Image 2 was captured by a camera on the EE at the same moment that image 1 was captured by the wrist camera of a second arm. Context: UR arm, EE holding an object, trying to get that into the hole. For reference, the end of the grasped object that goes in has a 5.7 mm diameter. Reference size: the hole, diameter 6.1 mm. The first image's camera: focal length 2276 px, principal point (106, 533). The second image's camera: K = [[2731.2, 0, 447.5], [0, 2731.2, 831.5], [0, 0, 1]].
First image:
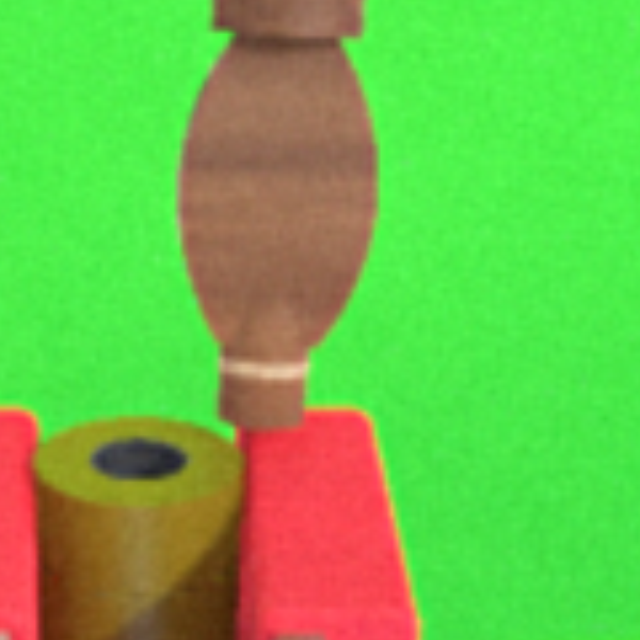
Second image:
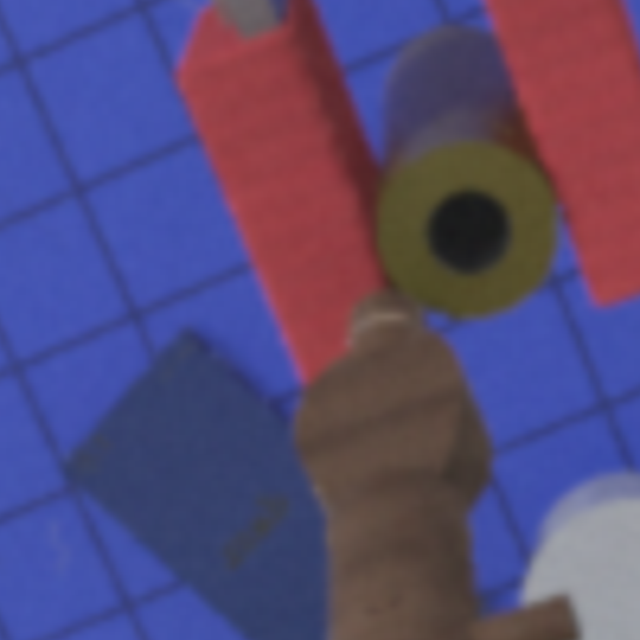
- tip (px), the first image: (259, 422)
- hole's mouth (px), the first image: (138, 459)
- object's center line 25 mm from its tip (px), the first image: (286, 27)
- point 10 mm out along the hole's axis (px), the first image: (139, 312)
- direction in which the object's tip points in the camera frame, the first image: [-0.05, 0.97, 0.22]
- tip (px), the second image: (386, 321)
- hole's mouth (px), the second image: (469, 232)
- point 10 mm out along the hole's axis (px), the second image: (471, 274)
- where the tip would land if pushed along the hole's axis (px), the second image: (387, 317)
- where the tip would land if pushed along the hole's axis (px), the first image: (258, 434)
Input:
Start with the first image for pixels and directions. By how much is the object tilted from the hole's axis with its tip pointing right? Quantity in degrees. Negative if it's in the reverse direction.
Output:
-2
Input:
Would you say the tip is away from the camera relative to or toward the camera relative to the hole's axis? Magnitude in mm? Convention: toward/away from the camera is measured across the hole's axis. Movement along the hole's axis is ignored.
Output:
away, 4.2 mm
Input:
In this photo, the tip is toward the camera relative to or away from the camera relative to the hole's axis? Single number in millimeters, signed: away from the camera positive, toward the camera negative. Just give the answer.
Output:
4.2
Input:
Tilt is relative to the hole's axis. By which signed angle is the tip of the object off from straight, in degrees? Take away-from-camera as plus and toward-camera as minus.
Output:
-15°
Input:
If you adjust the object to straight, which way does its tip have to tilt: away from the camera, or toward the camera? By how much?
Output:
Away from the camera, 15 degrees
